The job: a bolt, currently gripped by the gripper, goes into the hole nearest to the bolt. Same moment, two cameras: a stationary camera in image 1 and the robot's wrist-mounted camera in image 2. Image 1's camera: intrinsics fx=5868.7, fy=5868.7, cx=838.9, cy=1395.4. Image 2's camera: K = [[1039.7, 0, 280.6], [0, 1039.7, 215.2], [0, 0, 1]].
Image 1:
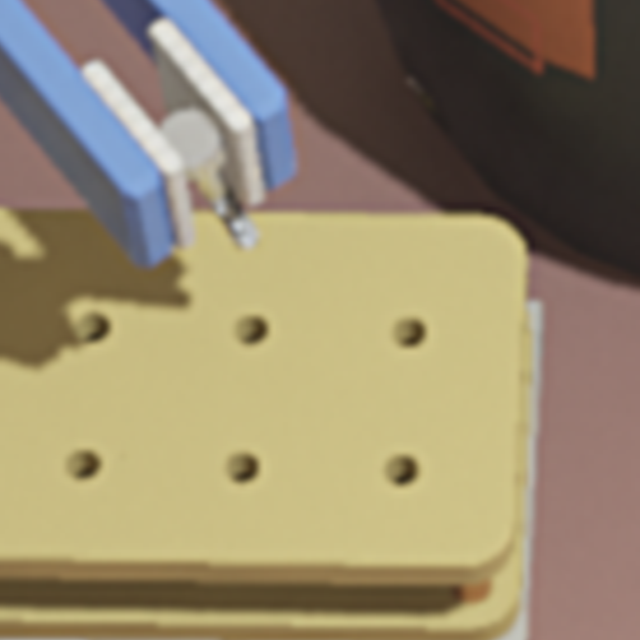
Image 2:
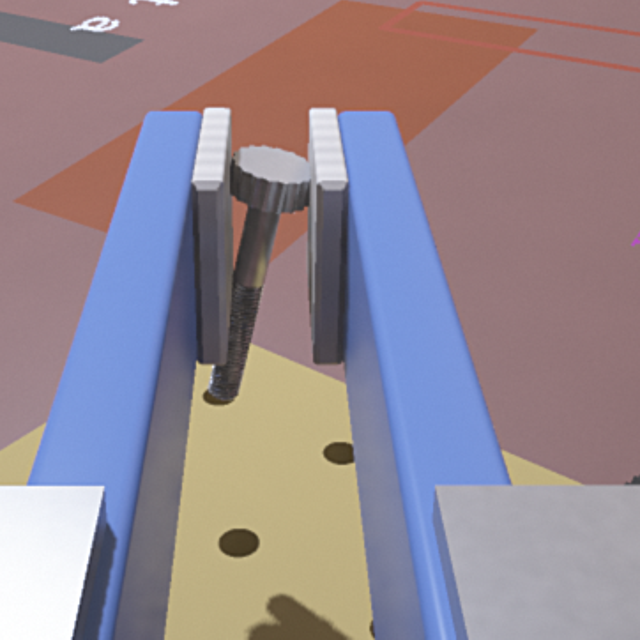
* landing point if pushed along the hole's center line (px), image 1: (261, 324)
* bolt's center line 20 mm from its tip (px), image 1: (196, 154)
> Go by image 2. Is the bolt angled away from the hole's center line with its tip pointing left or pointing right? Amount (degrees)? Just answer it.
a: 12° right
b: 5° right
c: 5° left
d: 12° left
d
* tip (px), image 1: (245, 237)
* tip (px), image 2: (223, 391)
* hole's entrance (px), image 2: (239, 542)
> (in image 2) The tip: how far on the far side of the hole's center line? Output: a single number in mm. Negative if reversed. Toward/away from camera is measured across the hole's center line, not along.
0.2
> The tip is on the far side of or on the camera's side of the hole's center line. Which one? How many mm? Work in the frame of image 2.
far side, 0.2 mm
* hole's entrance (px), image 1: (251, 329)
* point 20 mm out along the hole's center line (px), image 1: (234, 233)
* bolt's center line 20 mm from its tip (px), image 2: (266, 201)
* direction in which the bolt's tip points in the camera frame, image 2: [-0.21, 0.88, 0.43]
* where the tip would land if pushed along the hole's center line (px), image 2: (226, 542)
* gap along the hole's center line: 18.1 mm
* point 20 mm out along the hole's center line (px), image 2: (236, 374)
